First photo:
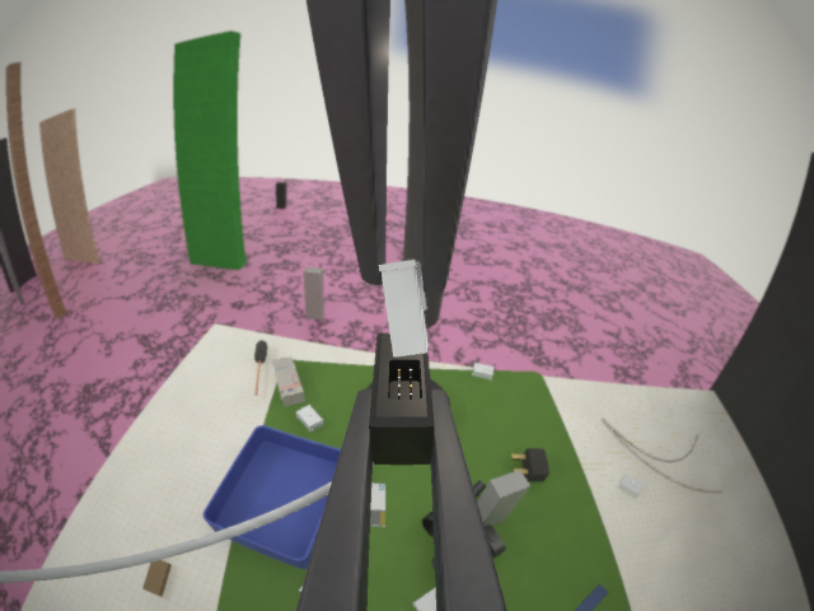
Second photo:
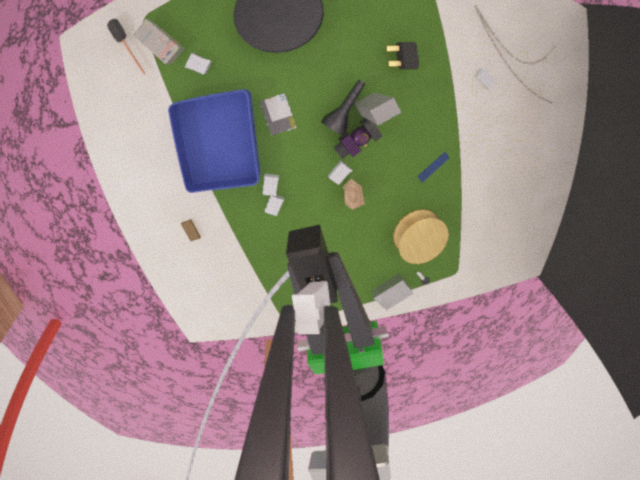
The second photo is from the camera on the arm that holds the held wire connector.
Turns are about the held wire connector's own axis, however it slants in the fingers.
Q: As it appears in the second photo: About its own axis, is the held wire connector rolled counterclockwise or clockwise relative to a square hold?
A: counterclockwise
